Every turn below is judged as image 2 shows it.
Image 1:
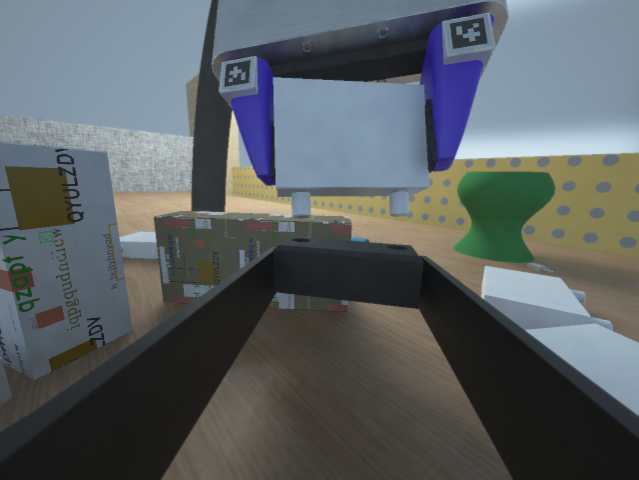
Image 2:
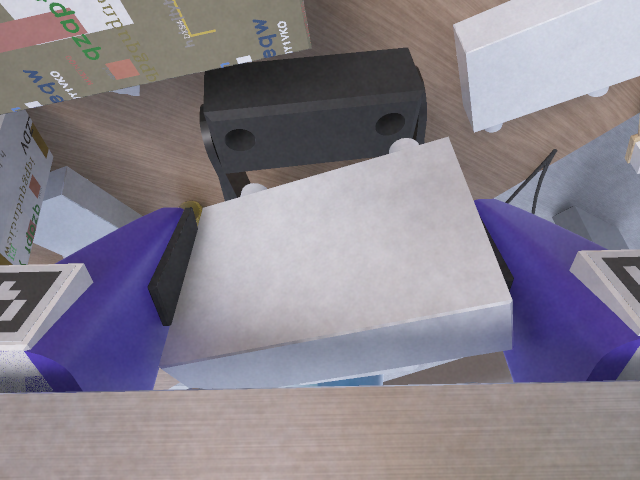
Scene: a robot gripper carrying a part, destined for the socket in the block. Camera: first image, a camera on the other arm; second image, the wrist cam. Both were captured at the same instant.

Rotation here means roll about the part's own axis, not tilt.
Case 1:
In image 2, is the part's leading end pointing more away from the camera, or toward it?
away
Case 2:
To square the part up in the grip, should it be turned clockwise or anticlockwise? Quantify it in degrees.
clockwise, 18°
